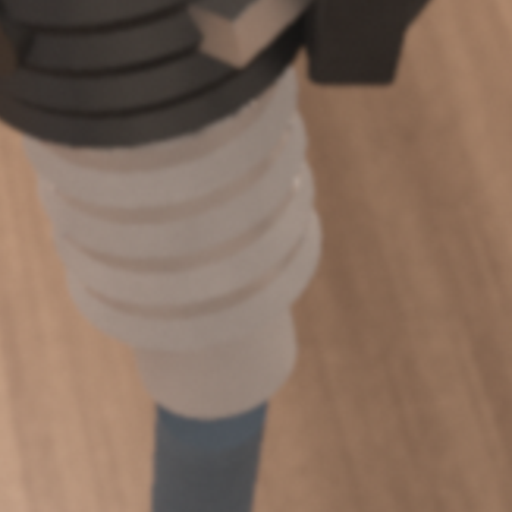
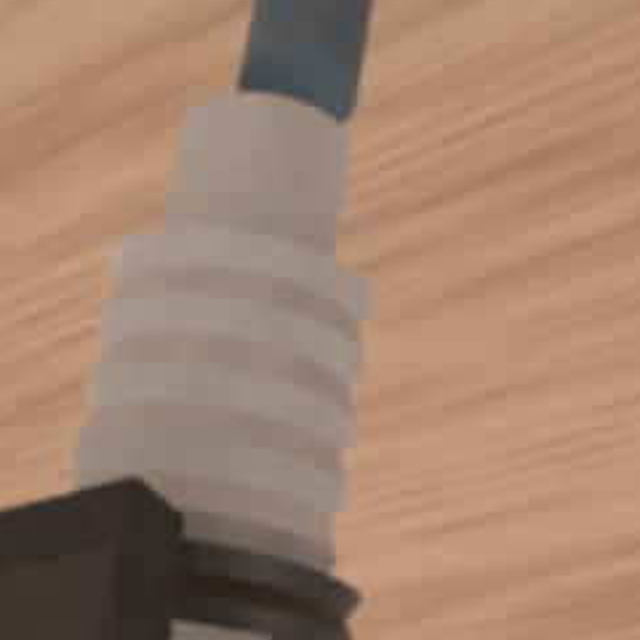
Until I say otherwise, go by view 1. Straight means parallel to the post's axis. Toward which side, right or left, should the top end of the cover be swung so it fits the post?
right

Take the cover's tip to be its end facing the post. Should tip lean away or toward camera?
away

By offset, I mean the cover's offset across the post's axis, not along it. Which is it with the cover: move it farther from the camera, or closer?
Move it closer to the camera, 2.1 mm.

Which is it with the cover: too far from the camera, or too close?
Too far from the camera, 2.1 mm.
